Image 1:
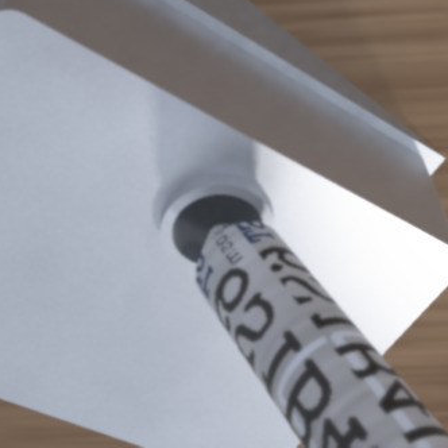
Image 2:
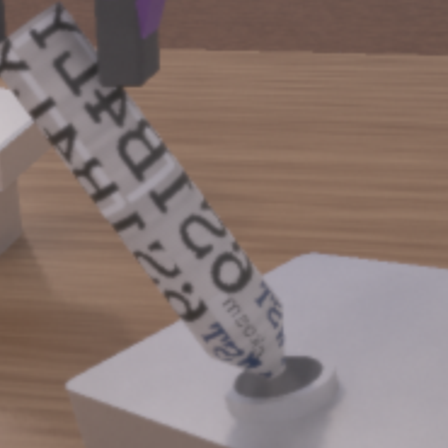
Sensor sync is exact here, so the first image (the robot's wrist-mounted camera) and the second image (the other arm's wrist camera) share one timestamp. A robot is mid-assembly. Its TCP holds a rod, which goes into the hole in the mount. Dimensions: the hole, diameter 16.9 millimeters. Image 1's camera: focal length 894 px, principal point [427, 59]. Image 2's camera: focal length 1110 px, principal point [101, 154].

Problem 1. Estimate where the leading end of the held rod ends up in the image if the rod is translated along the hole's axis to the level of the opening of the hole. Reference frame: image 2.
[277, 376]

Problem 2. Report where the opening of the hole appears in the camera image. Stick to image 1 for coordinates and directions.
[218, 231]

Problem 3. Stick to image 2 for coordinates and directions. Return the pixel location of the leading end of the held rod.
[276, 371]

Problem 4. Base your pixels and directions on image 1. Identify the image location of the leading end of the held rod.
[218, 234]

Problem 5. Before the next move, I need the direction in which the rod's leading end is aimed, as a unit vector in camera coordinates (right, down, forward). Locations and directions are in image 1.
[-0.56, -0.37, 0.74]

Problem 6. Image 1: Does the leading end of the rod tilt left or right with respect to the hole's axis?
left

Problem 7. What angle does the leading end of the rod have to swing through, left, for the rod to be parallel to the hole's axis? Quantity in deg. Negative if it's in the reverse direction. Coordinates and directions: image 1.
-21

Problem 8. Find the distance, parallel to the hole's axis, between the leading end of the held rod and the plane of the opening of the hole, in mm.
1 mm

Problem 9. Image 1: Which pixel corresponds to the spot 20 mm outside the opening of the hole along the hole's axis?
[220, 304]

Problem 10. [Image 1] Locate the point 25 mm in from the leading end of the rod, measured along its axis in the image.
[276, 311]

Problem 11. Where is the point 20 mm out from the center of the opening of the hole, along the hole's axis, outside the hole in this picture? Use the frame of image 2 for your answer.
[251, 276]

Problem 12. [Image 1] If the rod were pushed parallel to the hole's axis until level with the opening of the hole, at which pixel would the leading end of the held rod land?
[218, 231]

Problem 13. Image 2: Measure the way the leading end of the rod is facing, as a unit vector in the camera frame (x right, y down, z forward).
[0.59, 0.80, 0.08]

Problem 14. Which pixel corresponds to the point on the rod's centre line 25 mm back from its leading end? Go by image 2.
[196, 264]

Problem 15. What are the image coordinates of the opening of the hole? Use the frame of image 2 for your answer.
[277, 376]

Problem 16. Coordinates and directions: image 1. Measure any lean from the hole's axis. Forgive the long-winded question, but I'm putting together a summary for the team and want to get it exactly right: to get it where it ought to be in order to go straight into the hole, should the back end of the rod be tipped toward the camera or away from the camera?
Away

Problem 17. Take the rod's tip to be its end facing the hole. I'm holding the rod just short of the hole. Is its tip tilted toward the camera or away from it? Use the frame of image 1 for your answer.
Away from the camera.

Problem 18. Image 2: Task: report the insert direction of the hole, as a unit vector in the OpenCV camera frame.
[0.27, 0.94, 0.19]

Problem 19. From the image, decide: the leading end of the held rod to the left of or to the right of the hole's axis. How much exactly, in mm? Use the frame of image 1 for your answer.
0 mm
